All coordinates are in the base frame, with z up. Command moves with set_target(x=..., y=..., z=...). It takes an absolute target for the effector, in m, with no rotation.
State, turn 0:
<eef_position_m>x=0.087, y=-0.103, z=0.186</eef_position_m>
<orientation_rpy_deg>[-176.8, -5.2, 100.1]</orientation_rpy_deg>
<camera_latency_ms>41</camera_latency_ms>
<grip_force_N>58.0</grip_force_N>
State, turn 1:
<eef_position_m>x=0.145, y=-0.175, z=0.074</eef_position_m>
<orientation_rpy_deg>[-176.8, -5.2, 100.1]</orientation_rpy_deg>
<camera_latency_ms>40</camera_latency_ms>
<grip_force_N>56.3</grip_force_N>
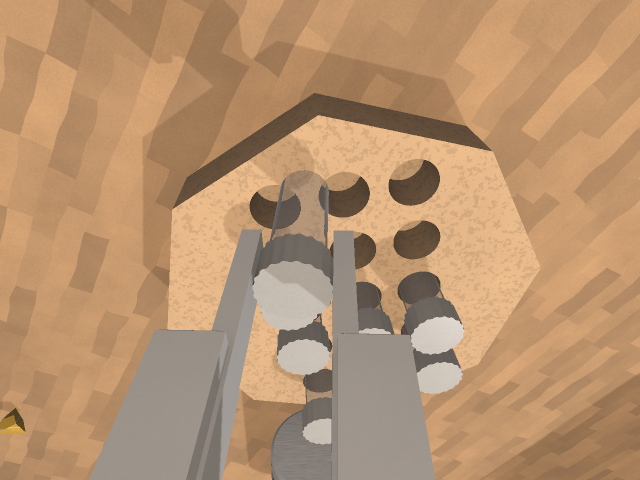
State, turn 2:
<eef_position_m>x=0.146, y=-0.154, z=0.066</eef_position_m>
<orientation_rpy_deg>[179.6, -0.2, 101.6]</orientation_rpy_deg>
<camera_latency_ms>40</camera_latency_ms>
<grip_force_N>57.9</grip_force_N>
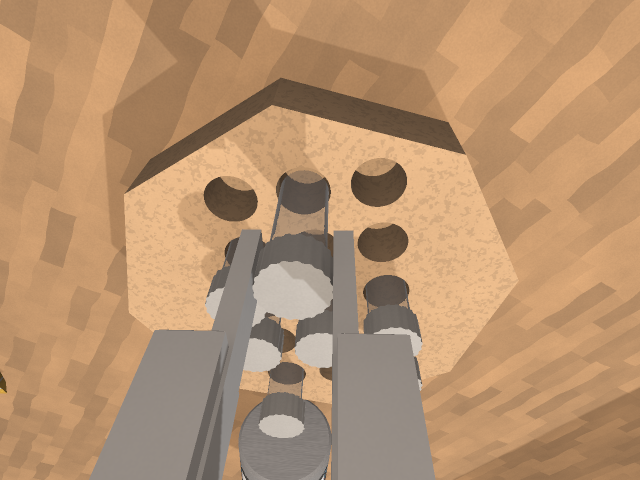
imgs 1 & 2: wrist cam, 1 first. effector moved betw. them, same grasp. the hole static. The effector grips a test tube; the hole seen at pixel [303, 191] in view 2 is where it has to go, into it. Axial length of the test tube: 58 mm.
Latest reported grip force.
57.9 N
